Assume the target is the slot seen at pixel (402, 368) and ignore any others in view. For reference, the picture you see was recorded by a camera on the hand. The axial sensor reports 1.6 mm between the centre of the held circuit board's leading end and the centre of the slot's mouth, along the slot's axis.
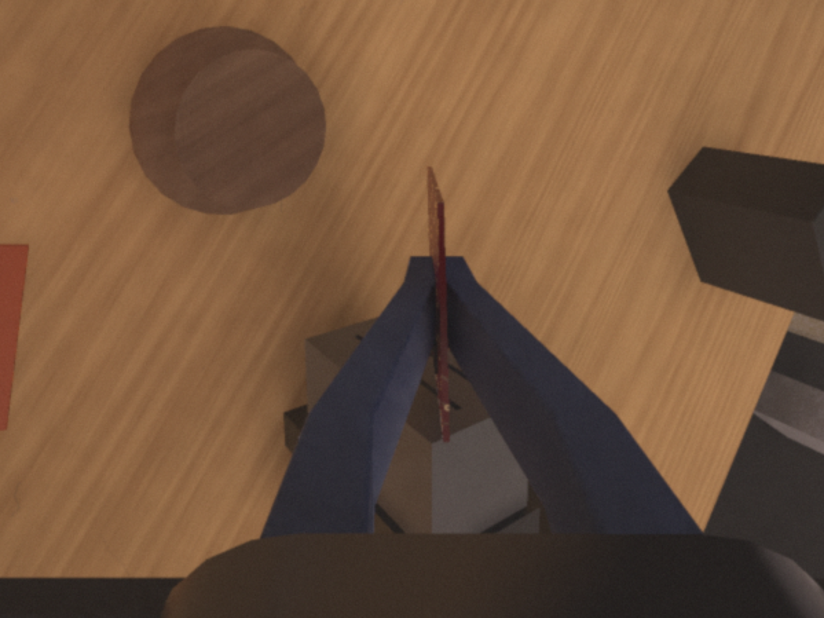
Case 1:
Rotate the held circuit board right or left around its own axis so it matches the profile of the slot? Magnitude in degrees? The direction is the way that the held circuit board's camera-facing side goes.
right, 35°
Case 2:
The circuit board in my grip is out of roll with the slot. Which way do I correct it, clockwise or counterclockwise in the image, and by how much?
Counterclockwise, by 35°.
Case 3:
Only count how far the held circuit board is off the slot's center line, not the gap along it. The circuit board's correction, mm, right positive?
-11.0 mm
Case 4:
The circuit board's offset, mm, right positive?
11.0 mm
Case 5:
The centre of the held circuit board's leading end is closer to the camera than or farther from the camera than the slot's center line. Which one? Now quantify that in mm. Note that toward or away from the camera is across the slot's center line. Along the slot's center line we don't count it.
closer, 14.3 mm
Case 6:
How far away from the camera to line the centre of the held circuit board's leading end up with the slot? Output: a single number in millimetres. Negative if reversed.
+14.3
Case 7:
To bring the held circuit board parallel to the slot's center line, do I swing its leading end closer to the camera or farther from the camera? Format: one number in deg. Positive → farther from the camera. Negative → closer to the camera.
+3
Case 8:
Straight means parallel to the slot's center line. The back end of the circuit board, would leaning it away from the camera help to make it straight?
No
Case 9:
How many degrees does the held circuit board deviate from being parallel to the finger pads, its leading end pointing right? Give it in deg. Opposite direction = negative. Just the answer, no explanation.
+2
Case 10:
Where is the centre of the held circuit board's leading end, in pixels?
[439, 388]
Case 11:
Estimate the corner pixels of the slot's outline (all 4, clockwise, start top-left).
[354, 336], [359, 335], [461, 407], [455, 409]
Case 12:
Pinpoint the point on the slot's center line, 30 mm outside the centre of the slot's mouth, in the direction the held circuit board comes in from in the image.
[401, 276]
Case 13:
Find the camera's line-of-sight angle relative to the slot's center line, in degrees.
61°
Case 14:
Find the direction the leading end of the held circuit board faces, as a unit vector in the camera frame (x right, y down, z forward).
[0.03, 0.99, 0.15]
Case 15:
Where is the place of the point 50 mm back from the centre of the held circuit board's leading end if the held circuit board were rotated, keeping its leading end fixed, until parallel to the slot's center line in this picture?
[439, 219]
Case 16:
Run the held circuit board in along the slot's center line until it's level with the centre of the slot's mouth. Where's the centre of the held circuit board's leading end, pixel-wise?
[439, 393]
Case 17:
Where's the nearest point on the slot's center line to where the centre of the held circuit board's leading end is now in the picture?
[402, 363]
